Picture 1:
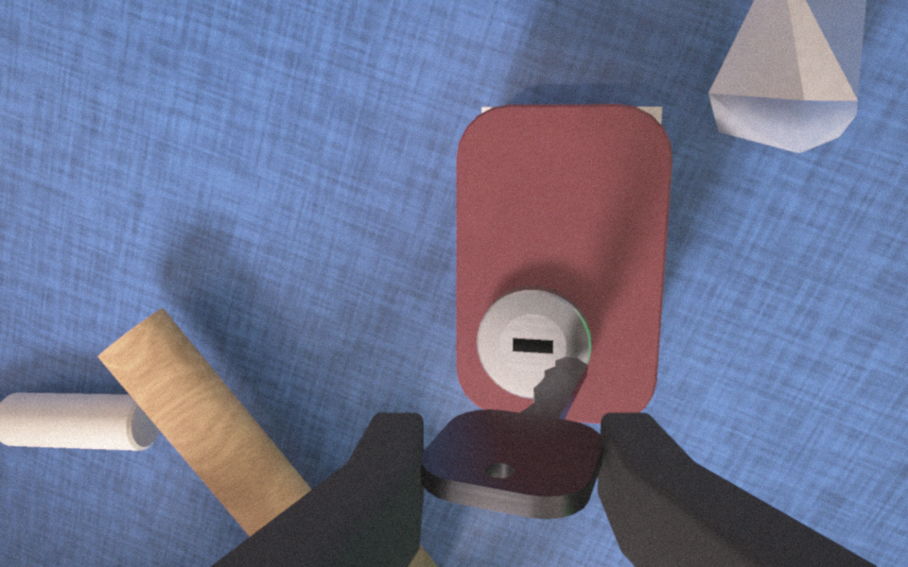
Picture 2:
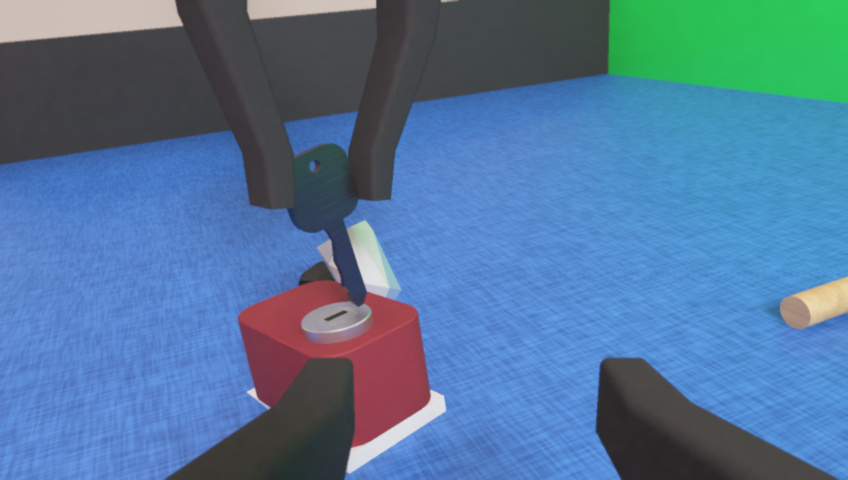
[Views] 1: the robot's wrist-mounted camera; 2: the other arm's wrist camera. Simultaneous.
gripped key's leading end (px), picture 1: [571, 362]
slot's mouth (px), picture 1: [532, 345]
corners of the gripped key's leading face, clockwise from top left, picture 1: [565, 356], [577, 357], [576, 368], [565, 367]
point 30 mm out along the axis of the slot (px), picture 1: [516, 401]
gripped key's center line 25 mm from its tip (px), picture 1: [542, 410]
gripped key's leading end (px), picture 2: [359, 304]
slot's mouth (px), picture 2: [336, 315]
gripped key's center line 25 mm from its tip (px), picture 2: [336, 238]
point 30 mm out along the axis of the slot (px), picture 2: [319, 229]
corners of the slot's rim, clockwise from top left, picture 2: [323, 319], [343, 310], [348, 312], [328, 321]
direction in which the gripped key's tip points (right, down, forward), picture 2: [0.24, 0.88, 0.40]
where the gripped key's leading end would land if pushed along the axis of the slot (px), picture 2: [359, 308]
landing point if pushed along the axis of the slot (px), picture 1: [571, 360]
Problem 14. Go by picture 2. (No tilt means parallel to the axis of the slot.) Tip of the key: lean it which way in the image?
Left
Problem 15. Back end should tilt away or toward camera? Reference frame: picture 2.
away
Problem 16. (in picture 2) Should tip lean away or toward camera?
toward
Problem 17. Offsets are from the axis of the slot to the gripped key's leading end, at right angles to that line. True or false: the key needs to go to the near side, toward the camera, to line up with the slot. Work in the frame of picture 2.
True
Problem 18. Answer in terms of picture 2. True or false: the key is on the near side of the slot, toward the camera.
False
